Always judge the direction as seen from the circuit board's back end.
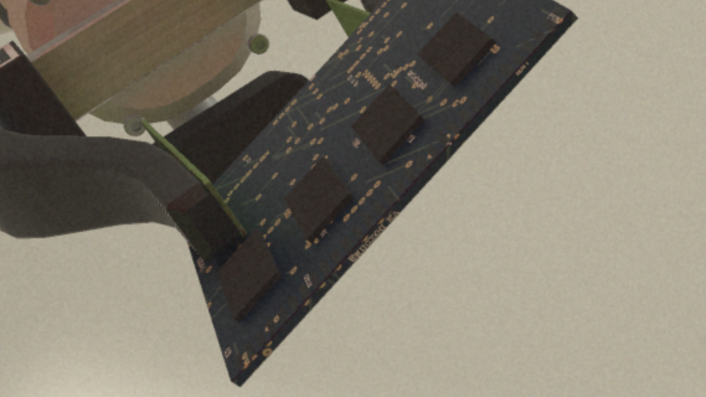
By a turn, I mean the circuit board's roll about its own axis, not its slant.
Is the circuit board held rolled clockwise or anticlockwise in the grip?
clockwise

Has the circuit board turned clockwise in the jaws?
yes
